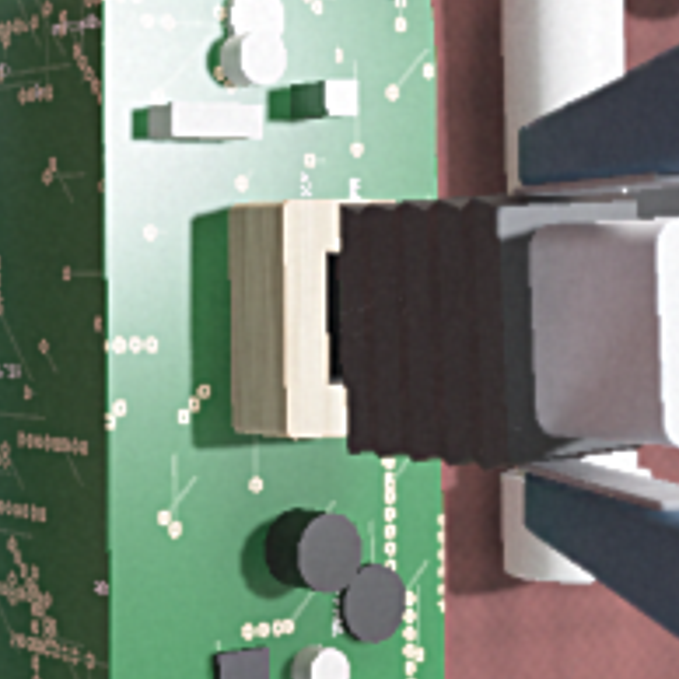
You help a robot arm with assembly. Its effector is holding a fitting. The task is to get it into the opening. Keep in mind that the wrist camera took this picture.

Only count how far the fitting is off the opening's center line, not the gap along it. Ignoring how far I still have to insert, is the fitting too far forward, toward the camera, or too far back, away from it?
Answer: It's too far forward.
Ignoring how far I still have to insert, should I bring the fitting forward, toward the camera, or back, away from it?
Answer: I should bring it back.
